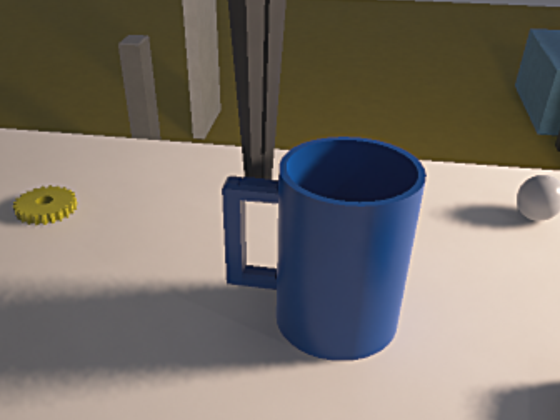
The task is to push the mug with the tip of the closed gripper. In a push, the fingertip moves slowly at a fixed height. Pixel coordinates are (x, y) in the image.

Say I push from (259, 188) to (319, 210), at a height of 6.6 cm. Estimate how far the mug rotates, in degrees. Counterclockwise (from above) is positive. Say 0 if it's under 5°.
0

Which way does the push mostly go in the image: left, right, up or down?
right
